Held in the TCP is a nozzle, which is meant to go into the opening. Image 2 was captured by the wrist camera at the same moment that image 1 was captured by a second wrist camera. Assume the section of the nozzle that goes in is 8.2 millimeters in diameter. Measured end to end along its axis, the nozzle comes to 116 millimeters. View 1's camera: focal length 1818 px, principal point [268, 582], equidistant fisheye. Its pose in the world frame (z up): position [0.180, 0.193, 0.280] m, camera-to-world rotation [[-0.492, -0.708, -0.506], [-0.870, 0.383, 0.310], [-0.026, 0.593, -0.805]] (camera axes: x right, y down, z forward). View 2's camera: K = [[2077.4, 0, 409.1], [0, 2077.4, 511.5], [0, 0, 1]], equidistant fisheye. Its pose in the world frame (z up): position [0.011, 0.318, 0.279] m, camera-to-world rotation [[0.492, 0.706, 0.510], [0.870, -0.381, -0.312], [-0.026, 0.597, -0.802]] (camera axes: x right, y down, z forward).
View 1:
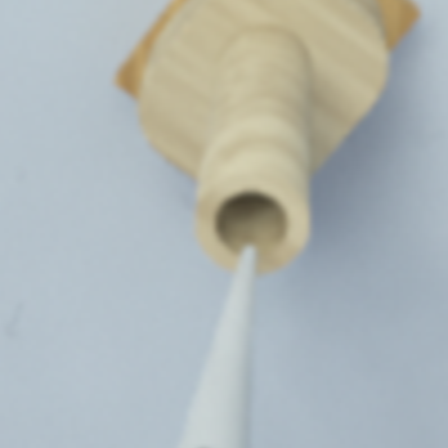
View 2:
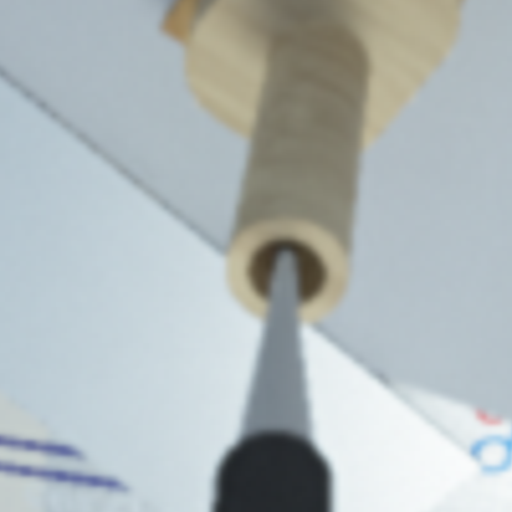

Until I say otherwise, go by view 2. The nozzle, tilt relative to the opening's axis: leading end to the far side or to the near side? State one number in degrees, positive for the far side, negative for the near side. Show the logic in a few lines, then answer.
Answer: Leading end at [286, 258]
30 mm back along its center line: [279, 389]
If it were straight, that would be at [262, 410]
The difference has a component of 22.5 px to the near side
At about 8.53 px/mm, that's 22.5 / 8.53 = 2.6 mm
Its tail end leans asin(2.6 / 30) = 5° that way, so its leading end points to the far side
=> 5
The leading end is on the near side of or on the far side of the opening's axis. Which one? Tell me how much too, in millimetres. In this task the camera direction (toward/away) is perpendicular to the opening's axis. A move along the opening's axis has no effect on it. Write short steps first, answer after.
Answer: View 2: leading end at [286, 258], opening at [286, 273]
View 1: leading end at [249, 252], opening at [251, 224]
Let g be the gap along the axis, d the offset away from view 2's camera, and s the offset to the right in view 2
s ≈ -0.3 mm
In view 2 it looks -1.7 mm out along the axis: 0.51 g + 0.86 d = -1.7
In view 1 it looks 3.5 mm out along the axis: 0.43 g - 0.9 d - 0.08 s = 3.5
Solving: g = 1.8 mm, d = -3.0 mm
=> Near side, 3.0 mm
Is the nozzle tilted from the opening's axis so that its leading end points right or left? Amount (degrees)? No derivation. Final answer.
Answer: Left, 2°
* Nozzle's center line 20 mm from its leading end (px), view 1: [233, 343]
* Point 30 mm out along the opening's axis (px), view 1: [241, 343]
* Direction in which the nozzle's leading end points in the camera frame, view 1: [0.08, -0.65, 0.75]
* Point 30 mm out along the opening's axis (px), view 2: [264, 425]
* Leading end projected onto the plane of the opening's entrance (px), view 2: [287, 250]
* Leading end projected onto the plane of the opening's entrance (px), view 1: [250, 246]
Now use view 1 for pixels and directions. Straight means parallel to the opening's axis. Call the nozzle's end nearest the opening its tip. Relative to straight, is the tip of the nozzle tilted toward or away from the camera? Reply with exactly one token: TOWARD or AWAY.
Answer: TOWARD
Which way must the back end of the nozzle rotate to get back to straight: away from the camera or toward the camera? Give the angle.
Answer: Toward the camera, 5°
